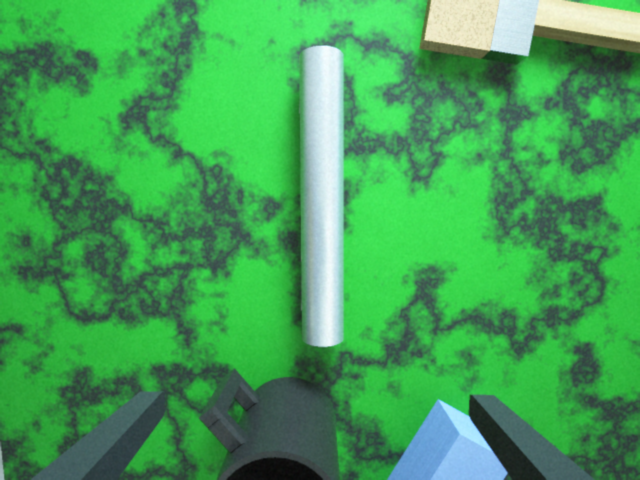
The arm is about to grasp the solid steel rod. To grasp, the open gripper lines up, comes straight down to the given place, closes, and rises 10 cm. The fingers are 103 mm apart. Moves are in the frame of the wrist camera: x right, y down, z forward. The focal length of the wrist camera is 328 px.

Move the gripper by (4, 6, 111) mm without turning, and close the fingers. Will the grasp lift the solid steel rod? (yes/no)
no

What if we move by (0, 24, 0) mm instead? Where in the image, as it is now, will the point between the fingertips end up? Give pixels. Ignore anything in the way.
(317, 472)
